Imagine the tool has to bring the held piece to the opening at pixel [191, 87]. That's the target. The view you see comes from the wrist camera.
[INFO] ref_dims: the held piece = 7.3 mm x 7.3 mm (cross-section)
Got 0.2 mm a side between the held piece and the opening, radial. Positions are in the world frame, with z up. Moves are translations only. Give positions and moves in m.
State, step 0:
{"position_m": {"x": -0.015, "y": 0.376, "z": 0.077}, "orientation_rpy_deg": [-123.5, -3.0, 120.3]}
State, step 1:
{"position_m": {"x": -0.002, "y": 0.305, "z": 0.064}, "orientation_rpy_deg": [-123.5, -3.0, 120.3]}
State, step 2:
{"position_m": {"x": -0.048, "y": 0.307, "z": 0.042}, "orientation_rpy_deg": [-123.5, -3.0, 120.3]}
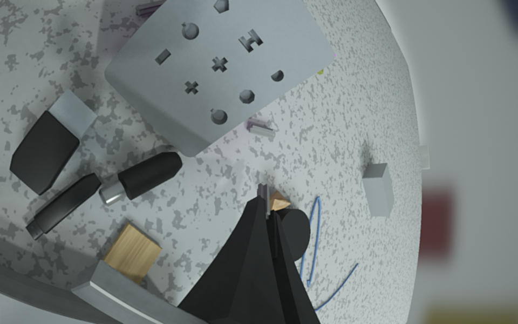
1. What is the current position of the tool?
{"x": -0.048, "y": 0.307, "z": 0.042}
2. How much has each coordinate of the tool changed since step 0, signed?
{"x": -0.033, "y": -0.069, "z": -0.035}
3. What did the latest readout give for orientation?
[-123.5, -3.0, 120.3]
